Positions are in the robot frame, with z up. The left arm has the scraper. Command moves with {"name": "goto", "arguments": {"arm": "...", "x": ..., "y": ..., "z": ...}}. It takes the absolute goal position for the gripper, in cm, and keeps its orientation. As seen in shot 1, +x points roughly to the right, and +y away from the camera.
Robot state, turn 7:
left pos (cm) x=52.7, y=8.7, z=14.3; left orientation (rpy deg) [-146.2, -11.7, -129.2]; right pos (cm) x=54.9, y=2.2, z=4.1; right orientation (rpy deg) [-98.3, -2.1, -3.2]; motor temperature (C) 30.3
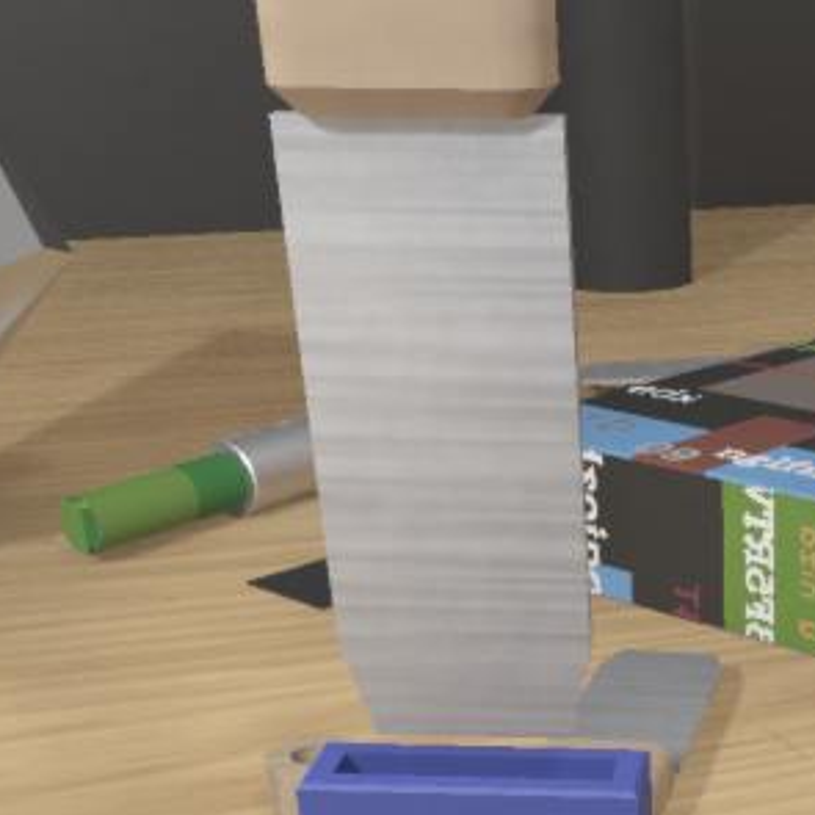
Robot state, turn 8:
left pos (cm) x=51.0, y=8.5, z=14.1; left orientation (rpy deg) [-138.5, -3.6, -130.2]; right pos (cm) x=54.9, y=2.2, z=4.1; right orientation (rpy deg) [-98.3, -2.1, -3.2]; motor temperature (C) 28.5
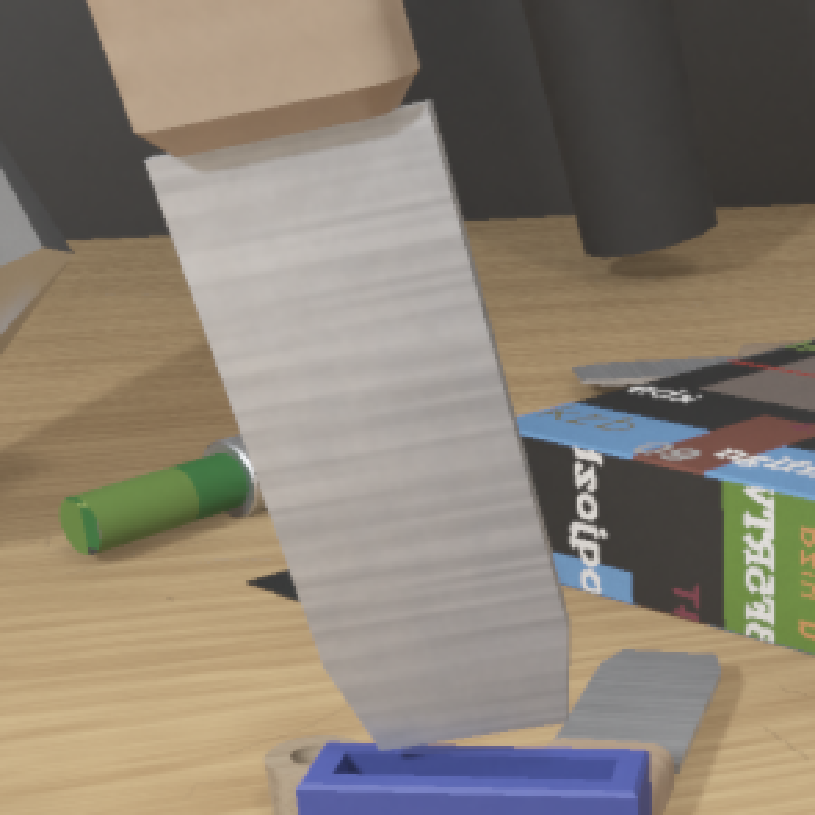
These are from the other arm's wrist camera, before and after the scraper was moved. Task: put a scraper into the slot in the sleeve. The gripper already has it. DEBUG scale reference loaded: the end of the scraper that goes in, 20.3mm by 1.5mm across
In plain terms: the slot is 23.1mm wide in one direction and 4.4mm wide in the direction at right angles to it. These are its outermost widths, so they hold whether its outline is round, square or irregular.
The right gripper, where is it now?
x=54.9, y=2.2, z=4.1
